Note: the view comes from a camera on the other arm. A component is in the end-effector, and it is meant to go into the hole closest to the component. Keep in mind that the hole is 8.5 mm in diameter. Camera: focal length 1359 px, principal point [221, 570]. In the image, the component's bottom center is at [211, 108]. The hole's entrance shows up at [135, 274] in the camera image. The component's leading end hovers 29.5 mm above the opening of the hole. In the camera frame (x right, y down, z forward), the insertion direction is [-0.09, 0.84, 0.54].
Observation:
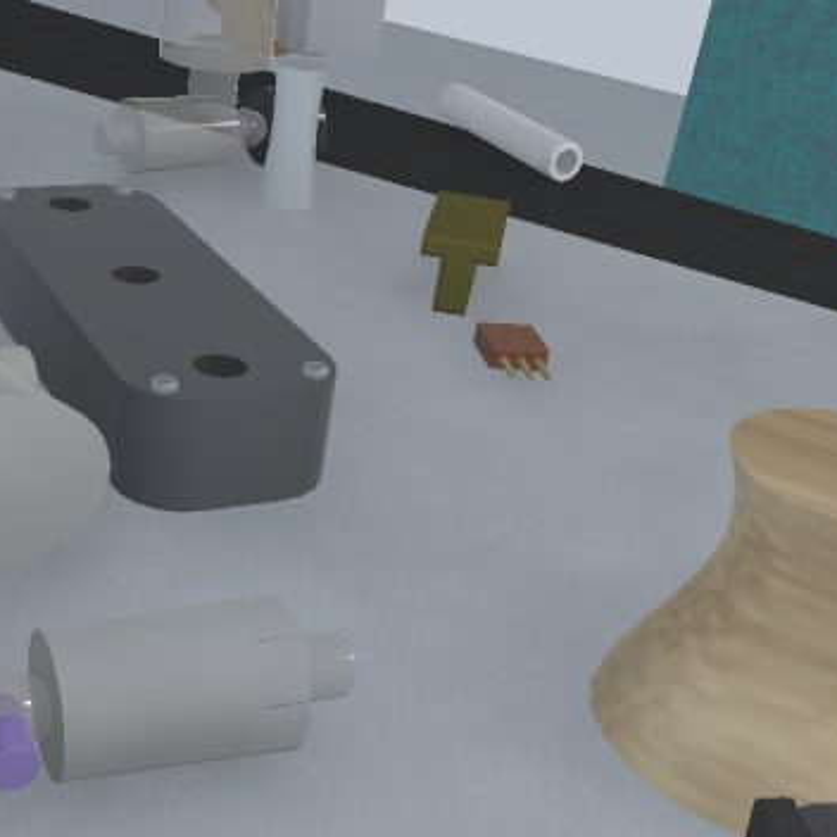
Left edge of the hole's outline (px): [112, 272]
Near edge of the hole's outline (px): [134, 283]
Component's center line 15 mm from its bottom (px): [219, 14]
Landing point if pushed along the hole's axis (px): [197, 276]
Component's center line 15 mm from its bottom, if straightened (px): [219, 14]
